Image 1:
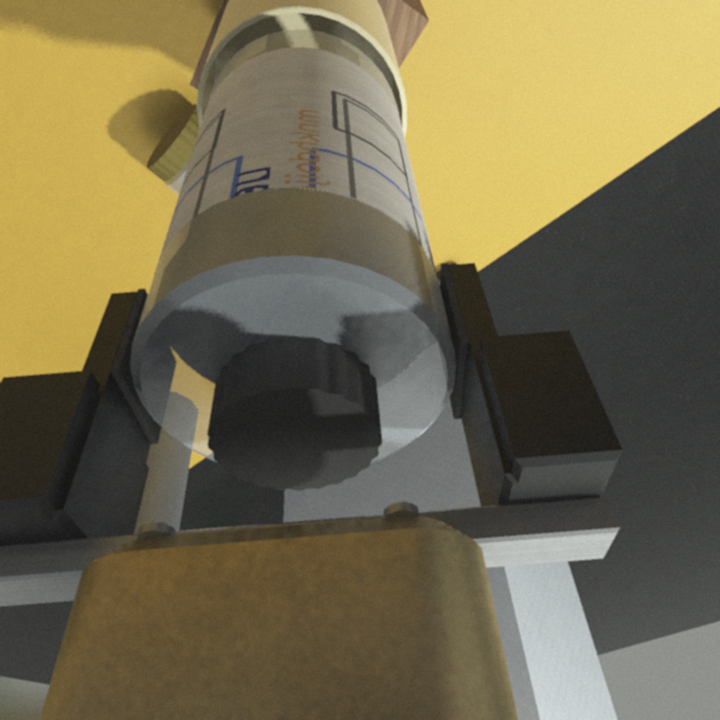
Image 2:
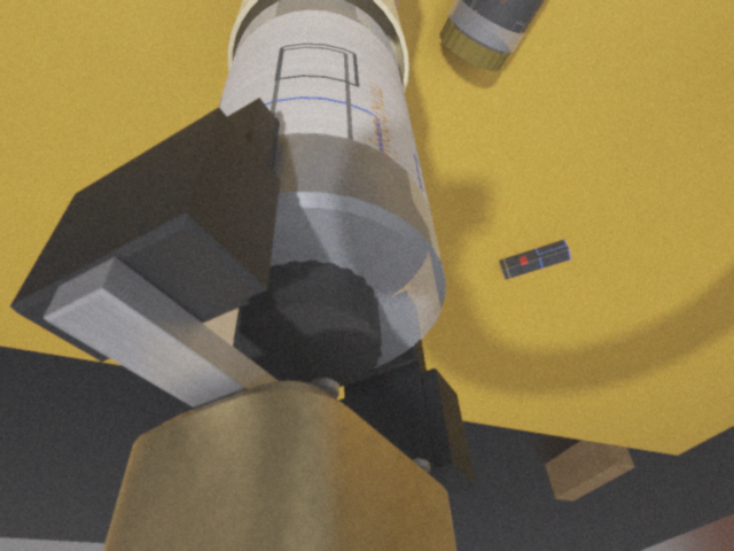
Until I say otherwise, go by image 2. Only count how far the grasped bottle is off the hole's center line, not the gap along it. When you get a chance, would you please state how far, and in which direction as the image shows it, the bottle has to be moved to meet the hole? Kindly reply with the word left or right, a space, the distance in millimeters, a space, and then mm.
right 0.8 mm
